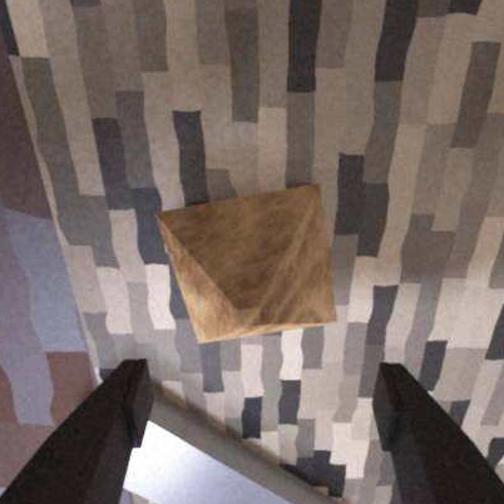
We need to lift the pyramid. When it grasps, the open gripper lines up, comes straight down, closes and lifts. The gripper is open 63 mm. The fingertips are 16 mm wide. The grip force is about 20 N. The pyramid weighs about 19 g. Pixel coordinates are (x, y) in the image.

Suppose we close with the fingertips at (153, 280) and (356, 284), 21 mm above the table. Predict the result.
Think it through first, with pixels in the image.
Way in: clear.
The fingers overlap it by 7 mm from their tips.
They meet a corner or a slope.
That's too steep for friction to hold.
Answer: It slips out of the fingers as they lift.
